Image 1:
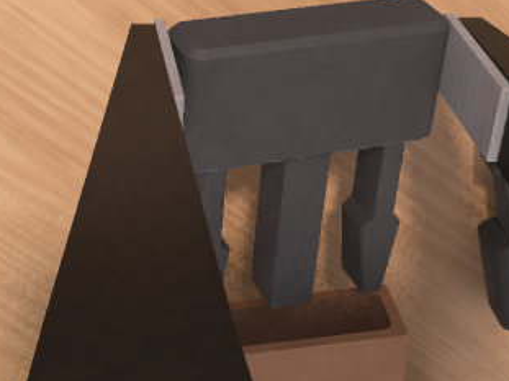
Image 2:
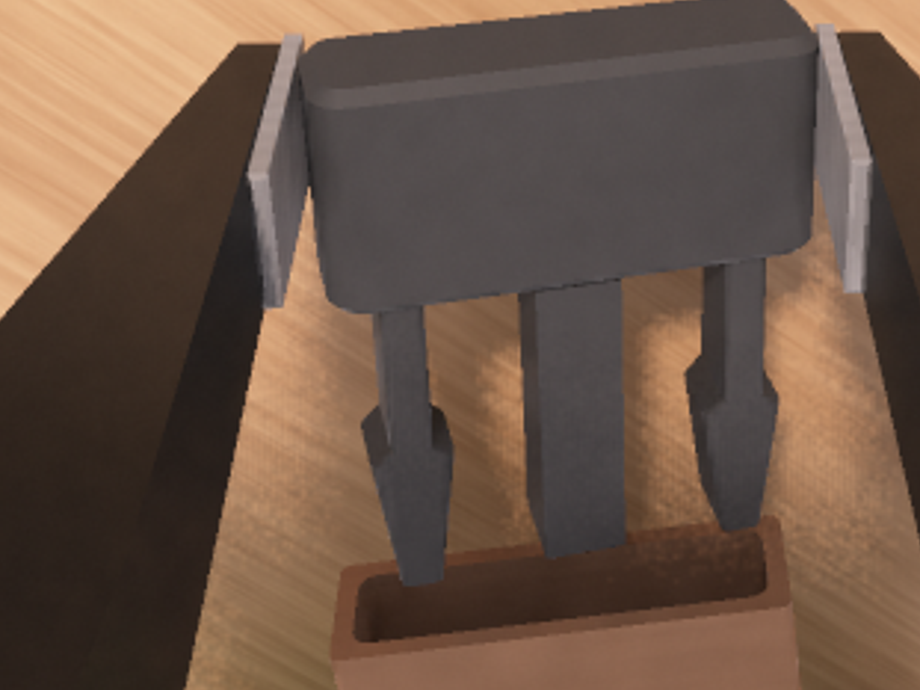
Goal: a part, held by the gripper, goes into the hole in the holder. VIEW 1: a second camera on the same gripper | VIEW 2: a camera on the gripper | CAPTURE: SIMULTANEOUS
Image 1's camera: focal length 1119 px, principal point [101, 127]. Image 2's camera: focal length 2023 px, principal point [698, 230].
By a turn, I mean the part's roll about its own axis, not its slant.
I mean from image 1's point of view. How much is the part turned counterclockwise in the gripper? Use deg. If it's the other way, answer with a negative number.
12

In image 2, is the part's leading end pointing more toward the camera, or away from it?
Away
